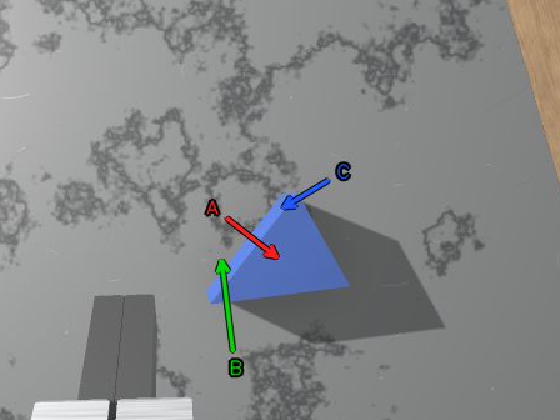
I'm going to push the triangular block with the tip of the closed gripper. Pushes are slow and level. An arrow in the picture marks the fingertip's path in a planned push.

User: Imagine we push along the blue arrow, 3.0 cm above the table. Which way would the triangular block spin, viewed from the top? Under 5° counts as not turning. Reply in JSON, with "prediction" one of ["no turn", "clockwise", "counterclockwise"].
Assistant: {"prediction": "counterclockwise"}
